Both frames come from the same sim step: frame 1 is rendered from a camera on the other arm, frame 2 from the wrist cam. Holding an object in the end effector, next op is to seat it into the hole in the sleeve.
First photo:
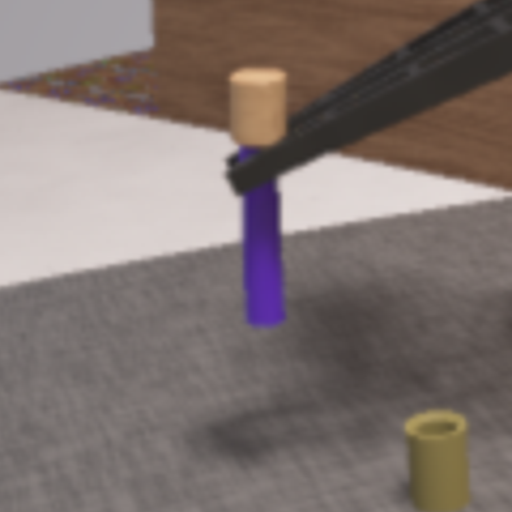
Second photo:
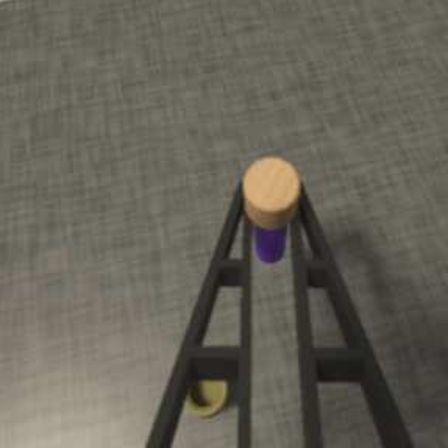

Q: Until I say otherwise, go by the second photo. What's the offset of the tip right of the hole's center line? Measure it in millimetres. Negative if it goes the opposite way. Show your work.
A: Tip at (270, 248), hole at (203, 389)
Gap along the axis ≈ 23.2 mm
Pushed straight in, it lands at (268, 267)
Its miss has a component of 63.5 px right
Scale that way ≈ 2.94 px/mm
Offset = 63.5 / 2.94 = 21.6 mm
Answer: +21.6
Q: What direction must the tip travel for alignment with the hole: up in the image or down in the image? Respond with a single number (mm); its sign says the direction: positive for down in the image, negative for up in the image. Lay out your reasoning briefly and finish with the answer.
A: Tip at (270, 248), hole at (203, 389)
Gap along the axis ≈ 23.2 mm
Pushed straight in, it lands at (268, 267)
Its miss has a component of 121.6 px up in the image
Scale that way ≈ 3.19 px/mm
Offset = 121.6 / 3.19 = 38.1 mm
Answer: +38.1
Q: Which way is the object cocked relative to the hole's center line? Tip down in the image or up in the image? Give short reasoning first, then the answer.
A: Tip at (270, 248)
50 mm back along its center line: (271, 197)
If it were straight, that would be at (277, 189)
The difference has a component of 7.7 px down in the image
At about 3.84 px/mm, that's 7.7 / 3.84 = 2.0 mm
Its rear end leans asin(2.0 / 50) = 2° that way, so its tip points up in the image
Answer: Up
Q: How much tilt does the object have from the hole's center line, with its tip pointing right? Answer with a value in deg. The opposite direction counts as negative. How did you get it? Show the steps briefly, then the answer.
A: Tip at (270, 248)
50 mm back along its center line: (271, 197)
If it were straight, that would be at (277, 189)
The difference has a component of 6.0 px left
At about 4.03 px/mm, that's 6.0 / 4.03 = 1.5 mm
Its rear end leans asin(1.5 / 50) = 2° that way, so its tip points right
Answer: +2
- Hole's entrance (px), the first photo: (435, 424)
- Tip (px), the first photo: (265, 319)
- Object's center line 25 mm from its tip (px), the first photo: (261, 220)
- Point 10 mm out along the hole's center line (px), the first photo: (433, 386)
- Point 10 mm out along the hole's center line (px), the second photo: (200, 386)
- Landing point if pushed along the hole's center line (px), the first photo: (274, 406)
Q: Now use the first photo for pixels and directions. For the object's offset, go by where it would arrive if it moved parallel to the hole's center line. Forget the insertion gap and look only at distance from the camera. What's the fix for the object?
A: Move it toward the camera.
